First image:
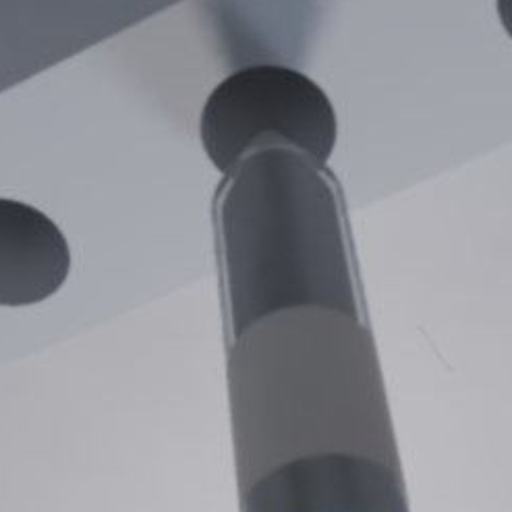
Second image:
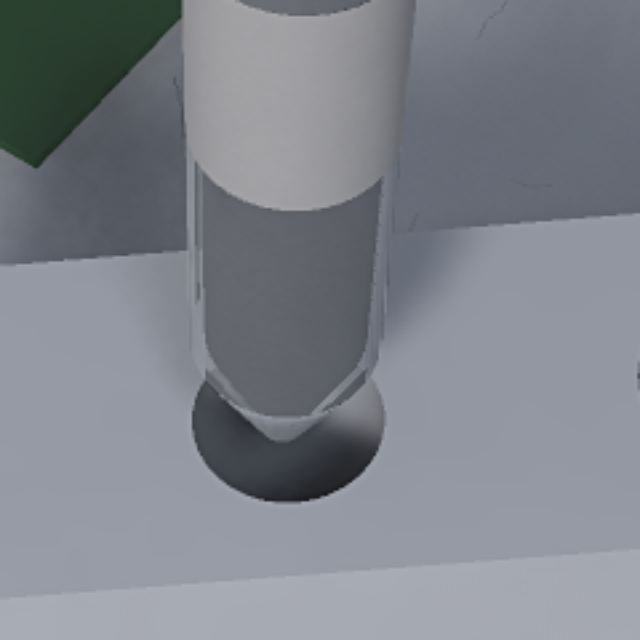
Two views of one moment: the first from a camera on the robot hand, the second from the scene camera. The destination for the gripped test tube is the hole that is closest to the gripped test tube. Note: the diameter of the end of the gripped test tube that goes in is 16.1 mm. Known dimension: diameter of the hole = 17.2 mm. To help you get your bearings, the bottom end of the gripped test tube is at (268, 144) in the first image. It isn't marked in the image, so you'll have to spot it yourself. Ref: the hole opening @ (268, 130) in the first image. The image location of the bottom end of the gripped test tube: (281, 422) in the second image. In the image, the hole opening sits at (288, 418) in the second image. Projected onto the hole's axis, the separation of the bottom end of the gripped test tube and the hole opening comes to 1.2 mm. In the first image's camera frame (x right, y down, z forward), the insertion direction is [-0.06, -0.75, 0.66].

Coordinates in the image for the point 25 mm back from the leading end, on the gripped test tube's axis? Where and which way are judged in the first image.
(286, 262)

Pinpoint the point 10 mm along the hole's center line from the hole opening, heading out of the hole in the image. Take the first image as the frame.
(270, 174)

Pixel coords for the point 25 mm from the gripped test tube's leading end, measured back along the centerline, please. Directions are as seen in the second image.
(288, 263)

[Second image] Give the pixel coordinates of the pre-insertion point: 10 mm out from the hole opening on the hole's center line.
(284, 356)

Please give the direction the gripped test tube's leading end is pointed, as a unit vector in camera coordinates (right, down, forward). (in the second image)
[0.02, 0.61, 0.79]

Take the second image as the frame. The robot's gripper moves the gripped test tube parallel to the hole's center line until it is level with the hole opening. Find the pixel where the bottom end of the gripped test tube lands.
(282, 429)

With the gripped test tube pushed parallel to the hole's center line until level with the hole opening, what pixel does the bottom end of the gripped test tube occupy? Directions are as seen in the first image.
(268, 139)

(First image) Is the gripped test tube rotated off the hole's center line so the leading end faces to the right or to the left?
left

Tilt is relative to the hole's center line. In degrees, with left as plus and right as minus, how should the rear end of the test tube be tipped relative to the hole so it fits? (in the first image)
+3.6°

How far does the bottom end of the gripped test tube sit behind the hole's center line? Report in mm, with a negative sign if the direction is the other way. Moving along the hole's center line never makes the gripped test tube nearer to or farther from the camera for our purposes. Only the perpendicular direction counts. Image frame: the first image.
1.2

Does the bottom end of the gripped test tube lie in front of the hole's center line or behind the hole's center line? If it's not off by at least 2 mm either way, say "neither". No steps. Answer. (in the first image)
neither
